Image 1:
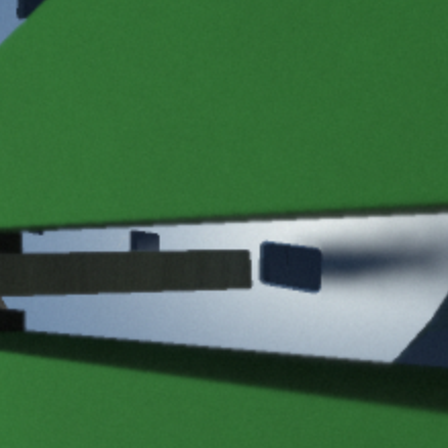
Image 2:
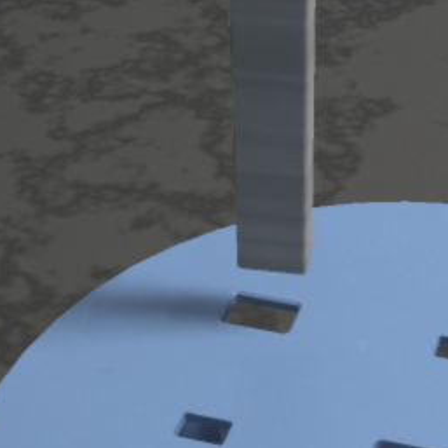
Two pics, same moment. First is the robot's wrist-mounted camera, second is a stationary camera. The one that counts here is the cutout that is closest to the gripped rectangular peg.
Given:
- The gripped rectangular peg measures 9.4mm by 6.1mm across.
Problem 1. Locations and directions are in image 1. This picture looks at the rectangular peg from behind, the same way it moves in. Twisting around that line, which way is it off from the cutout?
Counterclockwise.
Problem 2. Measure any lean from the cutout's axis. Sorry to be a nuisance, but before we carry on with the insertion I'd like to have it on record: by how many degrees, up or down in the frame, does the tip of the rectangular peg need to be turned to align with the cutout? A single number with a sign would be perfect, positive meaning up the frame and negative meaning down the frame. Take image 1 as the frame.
+3.1°
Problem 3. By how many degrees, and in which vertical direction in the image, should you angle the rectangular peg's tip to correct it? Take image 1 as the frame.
3.1° up
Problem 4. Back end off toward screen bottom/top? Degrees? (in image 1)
Toward screen top, 3.1°
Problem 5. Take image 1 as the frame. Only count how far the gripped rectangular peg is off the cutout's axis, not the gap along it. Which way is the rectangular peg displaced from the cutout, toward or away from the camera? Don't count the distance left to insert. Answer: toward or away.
away
